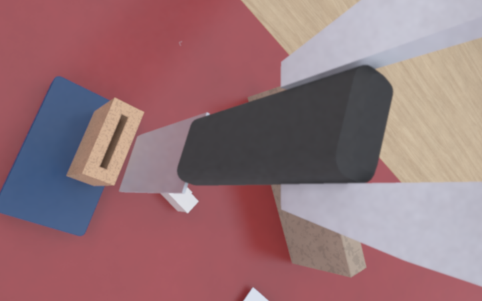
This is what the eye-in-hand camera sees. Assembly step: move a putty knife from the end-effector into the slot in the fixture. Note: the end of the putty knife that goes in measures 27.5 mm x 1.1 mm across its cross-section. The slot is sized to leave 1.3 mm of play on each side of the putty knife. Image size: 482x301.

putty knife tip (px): (128, 163)
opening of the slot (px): (114, 141)
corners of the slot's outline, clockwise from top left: (121, 114), (128, 117), (106, 169), (99, 166)
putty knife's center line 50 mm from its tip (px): (167, 157)
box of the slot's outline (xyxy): [99, 114, 128, 169]
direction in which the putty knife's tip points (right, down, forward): [-0.59, 0.00, 0.81]
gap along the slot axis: 27.4 mm
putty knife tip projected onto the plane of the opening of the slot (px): (113, 166)
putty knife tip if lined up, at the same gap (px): (129, 136)
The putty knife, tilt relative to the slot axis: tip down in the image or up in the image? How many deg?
0.0°
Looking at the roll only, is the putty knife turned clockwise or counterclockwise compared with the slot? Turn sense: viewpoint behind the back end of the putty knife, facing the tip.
counterclockwise
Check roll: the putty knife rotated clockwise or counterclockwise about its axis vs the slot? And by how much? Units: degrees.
counterclockwise, 3.3°
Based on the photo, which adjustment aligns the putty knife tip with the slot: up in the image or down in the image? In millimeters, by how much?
up, 12.9 mm
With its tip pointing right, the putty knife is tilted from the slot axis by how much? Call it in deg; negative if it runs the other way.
0.0
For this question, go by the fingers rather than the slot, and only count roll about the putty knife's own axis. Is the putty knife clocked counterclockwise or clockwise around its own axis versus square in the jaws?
clockwise
